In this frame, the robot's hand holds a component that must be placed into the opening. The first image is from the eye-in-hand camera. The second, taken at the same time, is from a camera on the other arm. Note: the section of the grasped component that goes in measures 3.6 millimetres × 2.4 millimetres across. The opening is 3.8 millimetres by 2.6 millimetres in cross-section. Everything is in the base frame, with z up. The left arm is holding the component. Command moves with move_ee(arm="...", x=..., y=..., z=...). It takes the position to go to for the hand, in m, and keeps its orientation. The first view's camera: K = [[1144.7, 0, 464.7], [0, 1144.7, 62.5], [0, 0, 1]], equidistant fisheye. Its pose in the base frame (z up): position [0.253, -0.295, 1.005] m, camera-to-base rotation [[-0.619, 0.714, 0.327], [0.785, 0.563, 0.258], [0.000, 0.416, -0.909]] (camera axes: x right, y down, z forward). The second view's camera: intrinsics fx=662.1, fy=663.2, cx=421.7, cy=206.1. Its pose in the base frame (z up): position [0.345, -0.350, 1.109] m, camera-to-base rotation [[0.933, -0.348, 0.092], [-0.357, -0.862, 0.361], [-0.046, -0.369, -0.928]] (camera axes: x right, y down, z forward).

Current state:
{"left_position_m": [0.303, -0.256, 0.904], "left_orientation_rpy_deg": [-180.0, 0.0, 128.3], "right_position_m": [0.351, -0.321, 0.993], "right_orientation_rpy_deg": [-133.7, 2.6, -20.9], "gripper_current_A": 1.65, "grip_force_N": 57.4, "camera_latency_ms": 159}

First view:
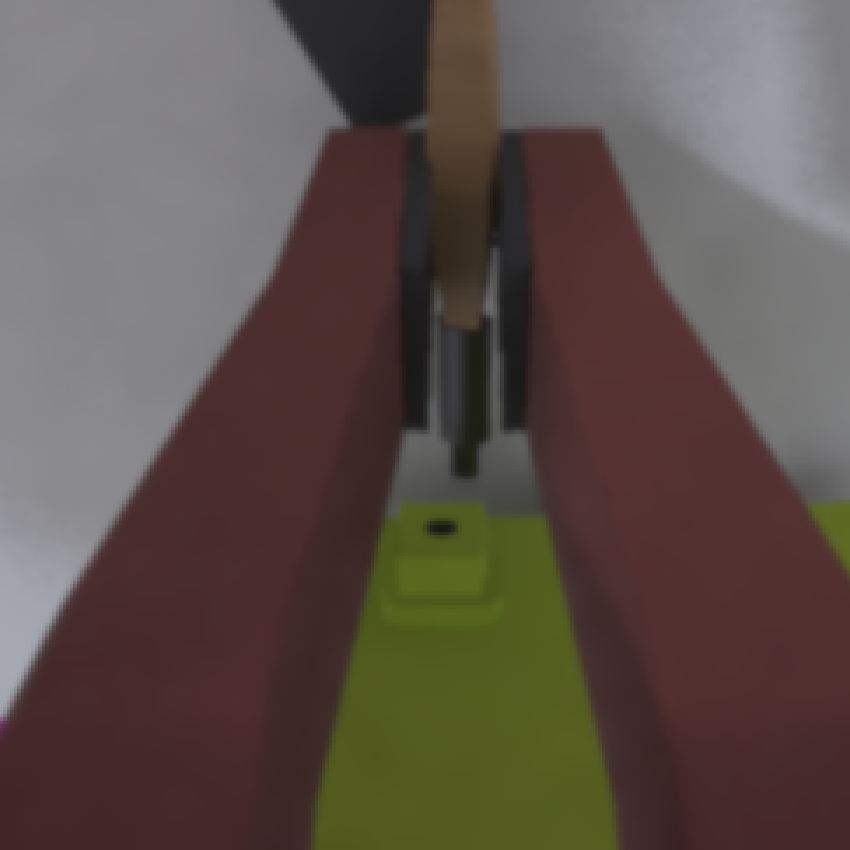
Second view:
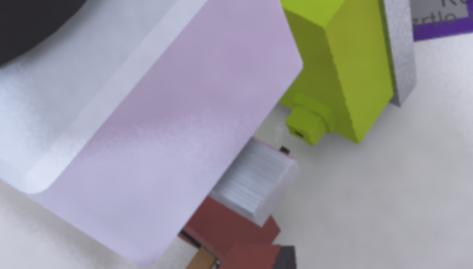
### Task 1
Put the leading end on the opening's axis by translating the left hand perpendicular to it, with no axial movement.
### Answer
move_ee(arm="left", x=0.305, y=-0.258, z=0.908)
